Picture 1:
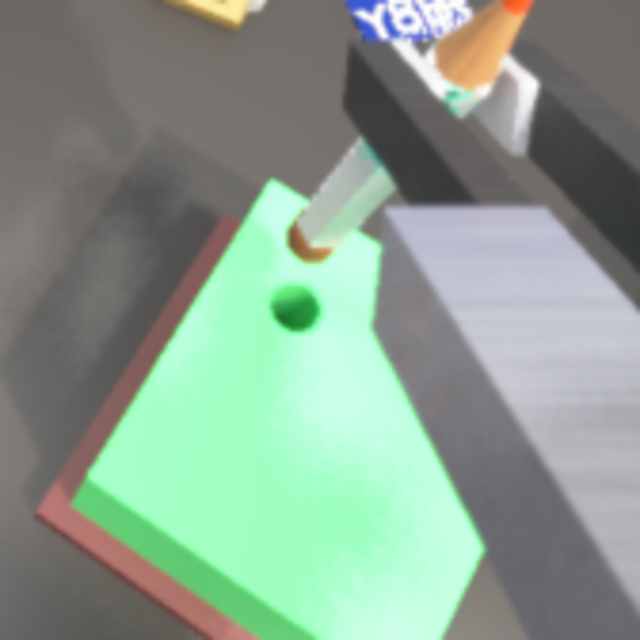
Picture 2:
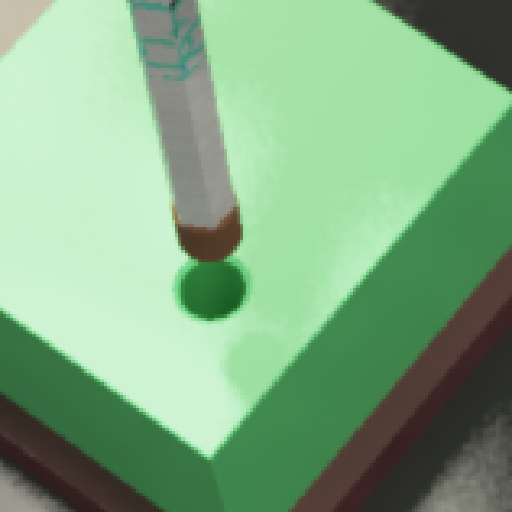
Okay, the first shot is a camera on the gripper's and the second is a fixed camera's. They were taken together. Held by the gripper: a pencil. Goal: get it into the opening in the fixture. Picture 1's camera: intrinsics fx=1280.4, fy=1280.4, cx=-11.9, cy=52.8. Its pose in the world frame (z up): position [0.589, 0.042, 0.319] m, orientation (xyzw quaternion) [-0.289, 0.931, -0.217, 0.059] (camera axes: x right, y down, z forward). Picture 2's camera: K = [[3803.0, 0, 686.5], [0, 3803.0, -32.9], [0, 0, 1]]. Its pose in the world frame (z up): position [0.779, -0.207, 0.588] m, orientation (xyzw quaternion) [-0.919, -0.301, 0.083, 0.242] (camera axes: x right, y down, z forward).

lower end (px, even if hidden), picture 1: (309, 241)
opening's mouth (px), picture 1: (296, 306)
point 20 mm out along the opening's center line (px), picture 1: (319, 279)
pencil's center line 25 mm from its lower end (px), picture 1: (342, 203)
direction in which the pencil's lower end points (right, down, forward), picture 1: [0.00, 0.40, 0.92]
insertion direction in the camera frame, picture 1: [-0.01, 0.44, 0.90]
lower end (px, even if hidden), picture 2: (210, 236)
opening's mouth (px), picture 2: (212, 287)
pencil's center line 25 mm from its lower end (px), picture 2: (193, 153)
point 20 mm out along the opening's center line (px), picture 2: (196, 230)
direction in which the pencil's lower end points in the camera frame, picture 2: [-0.01, 0.53, 0.85]
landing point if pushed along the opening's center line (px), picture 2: (232, 317)
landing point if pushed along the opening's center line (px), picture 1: (276, 282)
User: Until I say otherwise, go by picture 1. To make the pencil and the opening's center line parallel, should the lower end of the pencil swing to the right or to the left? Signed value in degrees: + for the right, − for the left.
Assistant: -1
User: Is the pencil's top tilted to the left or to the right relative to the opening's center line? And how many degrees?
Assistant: 1° left
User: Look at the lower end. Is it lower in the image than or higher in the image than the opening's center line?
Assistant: higher
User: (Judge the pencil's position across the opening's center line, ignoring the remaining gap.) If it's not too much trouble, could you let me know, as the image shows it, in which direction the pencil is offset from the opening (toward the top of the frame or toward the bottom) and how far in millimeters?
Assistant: Toward the top of the frame, 5 mm
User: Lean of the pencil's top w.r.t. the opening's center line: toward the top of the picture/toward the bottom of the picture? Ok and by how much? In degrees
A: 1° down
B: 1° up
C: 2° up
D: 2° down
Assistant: D
